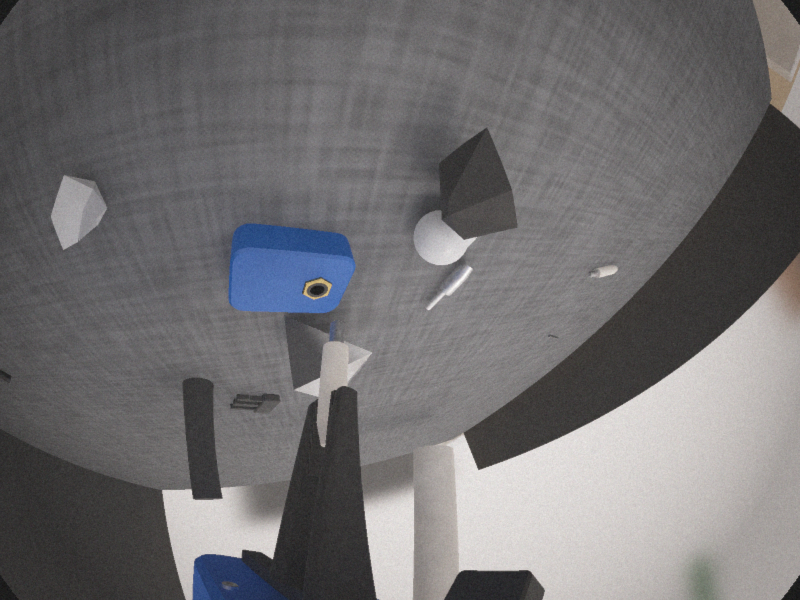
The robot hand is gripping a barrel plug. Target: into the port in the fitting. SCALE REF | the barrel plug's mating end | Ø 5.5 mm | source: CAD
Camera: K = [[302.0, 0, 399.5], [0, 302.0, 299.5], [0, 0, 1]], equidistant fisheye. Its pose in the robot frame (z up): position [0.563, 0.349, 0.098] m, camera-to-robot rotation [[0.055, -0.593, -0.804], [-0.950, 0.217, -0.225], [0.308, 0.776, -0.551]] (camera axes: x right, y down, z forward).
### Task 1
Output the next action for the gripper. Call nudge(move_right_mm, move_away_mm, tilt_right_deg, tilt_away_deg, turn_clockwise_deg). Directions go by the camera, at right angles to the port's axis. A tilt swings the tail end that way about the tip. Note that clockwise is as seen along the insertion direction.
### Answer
nudge(-5.3, 3.5, 15, 5, 0)

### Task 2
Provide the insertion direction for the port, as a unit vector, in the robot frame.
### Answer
[0.00, 0.00, -1.00]

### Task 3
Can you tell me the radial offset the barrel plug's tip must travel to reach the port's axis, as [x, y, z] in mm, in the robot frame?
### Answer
[-3.4, 5.3, 0.0]

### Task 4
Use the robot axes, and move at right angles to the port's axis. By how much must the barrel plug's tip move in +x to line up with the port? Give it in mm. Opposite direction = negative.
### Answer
-3.4

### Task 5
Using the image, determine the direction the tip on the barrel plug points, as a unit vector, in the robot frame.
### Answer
[-0.08, -0.26, -0.96]
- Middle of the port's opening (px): (317, 290)
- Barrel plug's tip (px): (338, 323)
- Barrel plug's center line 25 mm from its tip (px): (333, 384)
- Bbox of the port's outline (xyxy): [310, 285, 324, 294]
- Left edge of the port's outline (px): (310, 291)
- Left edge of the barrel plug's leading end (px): (332, 323)
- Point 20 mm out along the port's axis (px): (325, 330)
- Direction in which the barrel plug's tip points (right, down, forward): [-0.06, -0.75, 0.66]
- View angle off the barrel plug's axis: 53 deg
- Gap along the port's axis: 20.4 mm
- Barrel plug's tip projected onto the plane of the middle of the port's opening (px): (328, 282)
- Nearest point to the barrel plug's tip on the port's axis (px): (325, 331)
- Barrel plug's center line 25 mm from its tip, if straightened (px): (353, 384)
